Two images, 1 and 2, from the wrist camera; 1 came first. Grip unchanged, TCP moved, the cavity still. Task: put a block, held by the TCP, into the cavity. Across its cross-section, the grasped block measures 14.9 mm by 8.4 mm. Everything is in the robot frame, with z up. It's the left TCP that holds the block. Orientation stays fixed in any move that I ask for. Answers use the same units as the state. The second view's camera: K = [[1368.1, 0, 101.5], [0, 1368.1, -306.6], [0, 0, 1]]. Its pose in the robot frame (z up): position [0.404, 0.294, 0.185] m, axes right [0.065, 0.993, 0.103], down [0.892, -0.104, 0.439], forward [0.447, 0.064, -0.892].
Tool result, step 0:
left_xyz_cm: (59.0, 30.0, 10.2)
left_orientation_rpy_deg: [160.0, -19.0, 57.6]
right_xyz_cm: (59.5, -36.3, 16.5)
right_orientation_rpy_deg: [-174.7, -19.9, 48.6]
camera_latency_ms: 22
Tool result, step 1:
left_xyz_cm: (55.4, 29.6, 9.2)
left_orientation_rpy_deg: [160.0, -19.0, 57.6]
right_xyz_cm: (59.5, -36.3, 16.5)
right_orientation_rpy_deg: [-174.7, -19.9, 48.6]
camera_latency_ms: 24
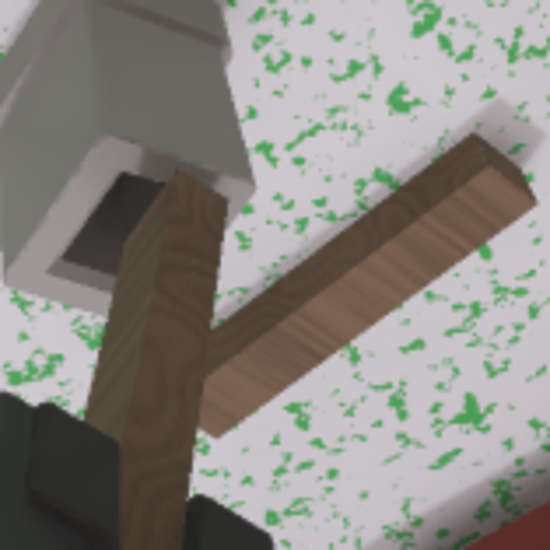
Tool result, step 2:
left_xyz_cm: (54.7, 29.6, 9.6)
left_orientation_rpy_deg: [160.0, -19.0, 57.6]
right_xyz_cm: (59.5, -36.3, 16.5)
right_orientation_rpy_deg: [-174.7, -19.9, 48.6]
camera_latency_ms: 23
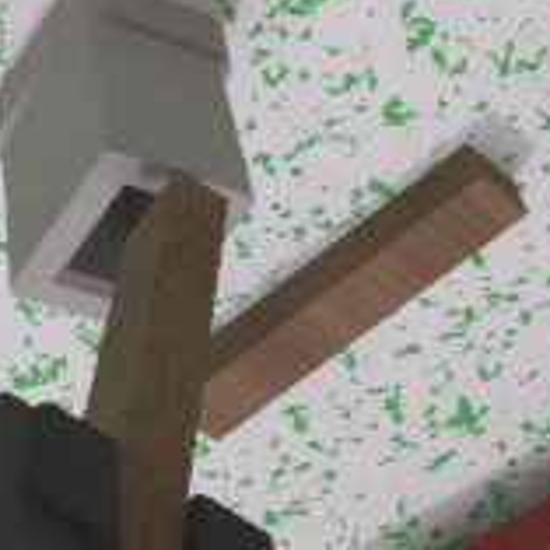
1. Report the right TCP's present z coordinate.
16.5

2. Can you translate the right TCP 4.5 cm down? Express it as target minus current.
(0.0, 0.0, -4.5)

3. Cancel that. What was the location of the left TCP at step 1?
(55.4, 29.6, 9.2)
